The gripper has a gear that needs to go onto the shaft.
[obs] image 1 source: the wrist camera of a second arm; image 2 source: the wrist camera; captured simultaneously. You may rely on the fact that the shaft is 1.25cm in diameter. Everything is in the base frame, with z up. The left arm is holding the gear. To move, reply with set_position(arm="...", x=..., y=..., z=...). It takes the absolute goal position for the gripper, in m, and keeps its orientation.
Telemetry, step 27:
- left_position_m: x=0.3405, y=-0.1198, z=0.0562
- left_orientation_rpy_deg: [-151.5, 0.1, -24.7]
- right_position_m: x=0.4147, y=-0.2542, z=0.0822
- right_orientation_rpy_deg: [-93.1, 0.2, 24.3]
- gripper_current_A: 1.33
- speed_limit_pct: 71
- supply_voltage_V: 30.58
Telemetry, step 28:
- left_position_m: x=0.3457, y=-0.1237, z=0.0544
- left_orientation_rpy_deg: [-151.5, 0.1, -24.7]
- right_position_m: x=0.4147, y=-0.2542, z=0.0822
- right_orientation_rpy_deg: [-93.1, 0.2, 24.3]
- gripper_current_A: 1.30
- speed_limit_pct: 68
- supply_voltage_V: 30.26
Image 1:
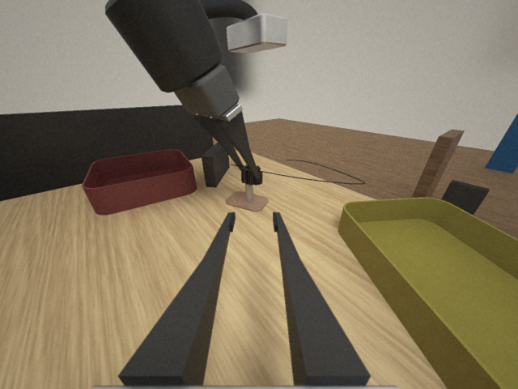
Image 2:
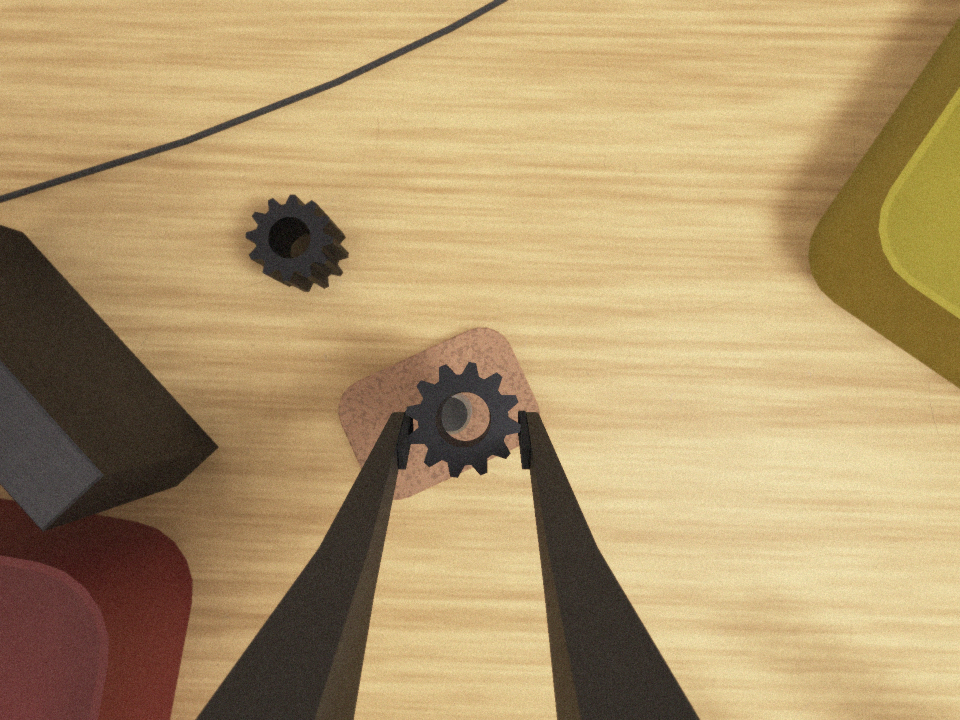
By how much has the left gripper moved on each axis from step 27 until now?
x=0.0052, y=-0.0039, z=-0.0018
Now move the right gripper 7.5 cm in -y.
set_position(arm="right", x=0.4147, y=-0.3292, z=0.0822)
